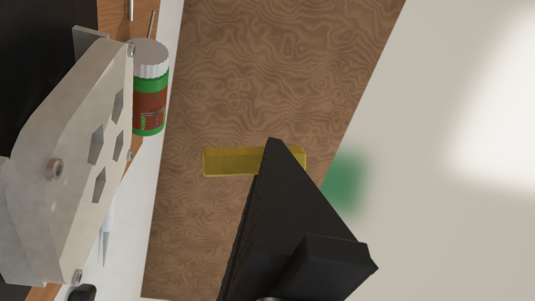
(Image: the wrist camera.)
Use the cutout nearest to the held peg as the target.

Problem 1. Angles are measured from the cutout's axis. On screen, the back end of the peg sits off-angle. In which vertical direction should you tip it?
Down
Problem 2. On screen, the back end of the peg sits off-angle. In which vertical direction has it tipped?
Up
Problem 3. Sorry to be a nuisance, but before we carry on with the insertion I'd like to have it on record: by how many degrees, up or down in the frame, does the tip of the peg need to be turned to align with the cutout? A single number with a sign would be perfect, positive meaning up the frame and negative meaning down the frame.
+13°
